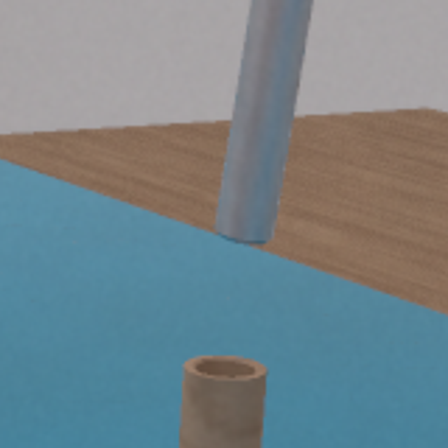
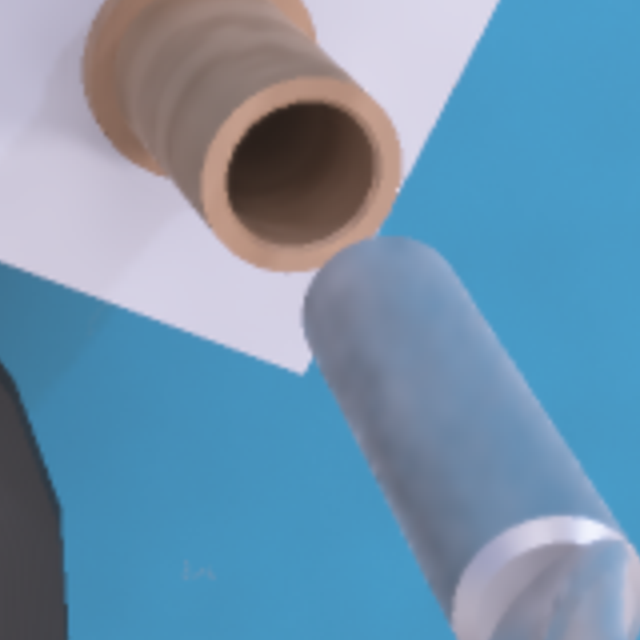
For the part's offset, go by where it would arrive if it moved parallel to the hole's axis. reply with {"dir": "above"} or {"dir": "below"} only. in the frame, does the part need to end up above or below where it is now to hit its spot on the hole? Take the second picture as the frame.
{"dir": "above"}

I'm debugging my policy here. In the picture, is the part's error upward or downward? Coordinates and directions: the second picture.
Downward

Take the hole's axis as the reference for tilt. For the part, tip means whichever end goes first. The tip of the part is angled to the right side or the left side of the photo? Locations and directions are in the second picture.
It is angled to the right side.

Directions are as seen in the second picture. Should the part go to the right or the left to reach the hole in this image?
The right
